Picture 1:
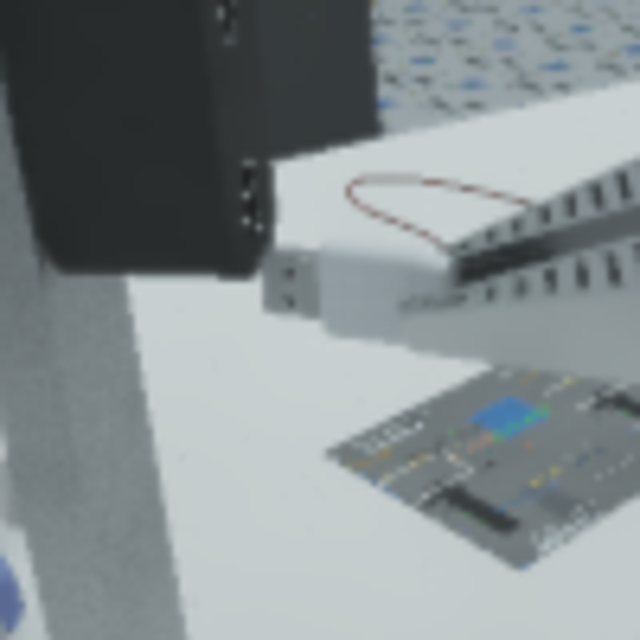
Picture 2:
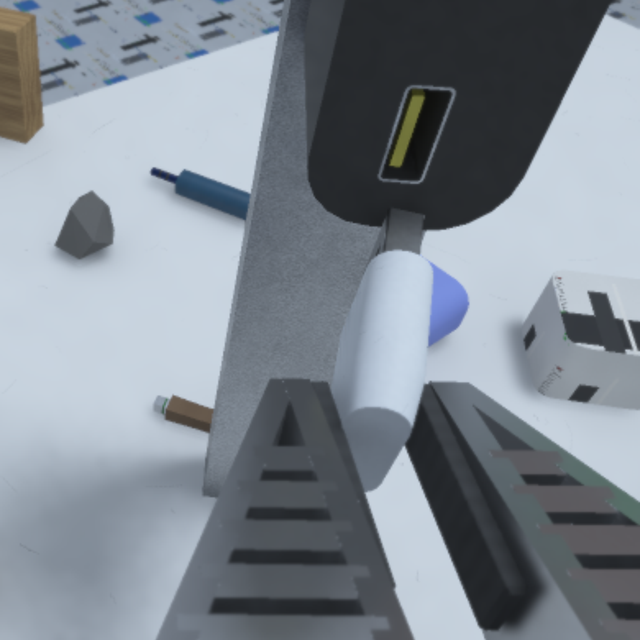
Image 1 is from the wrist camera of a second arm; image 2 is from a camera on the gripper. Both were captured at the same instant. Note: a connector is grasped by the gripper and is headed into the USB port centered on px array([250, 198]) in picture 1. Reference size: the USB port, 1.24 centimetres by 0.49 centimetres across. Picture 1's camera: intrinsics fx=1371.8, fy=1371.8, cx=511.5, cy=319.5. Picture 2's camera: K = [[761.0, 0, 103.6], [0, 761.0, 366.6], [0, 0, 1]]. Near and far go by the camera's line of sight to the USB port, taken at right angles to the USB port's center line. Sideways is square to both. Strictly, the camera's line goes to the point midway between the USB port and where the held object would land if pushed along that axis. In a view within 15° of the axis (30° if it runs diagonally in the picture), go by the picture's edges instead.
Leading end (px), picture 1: (266, 279)
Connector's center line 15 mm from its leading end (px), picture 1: (343, 288)
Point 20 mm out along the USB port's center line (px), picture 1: (363, 202)
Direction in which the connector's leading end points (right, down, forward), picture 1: [-0.95, -0.12, 0.27]
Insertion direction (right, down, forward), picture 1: [-0.99, -0.04, 0.13]
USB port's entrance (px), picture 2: (414, 136)
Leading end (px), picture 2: (392, 245)
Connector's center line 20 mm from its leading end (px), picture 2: (378, 350)
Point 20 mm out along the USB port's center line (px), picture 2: (435, 245)
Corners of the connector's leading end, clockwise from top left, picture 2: (389, 206), (425, 213), (395, 281), (363, 273)
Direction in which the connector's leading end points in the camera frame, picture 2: [0.32, -0.73, 0.61]
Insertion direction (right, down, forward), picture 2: [0.15, -0.75, 0.64]
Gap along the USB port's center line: 0.0005 m
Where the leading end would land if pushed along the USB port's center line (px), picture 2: (392, 242)
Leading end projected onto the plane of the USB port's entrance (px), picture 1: (263, 279)
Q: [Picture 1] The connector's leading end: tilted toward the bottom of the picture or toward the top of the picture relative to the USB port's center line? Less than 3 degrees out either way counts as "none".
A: Up
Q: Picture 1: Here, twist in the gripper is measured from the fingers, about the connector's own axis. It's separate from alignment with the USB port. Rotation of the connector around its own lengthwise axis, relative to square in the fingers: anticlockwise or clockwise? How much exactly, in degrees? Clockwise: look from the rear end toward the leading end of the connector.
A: 0 degrees
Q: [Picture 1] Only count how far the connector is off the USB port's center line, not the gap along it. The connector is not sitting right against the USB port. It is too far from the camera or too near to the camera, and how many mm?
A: Too far from the camera, by 8.4 mm.
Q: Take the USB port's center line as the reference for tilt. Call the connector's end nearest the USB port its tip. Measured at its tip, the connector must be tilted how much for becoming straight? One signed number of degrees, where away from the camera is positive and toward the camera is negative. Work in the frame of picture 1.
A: -9°
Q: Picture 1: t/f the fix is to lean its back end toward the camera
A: false
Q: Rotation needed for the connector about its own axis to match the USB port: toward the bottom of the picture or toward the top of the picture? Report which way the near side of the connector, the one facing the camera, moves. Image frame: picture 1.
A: Down
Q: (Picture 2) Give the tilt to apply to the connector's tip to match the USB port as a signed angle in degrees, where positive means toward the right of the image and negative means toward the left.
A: -9°
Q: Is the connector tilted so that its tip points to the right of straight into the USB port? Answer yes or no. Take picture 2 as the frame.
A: yes
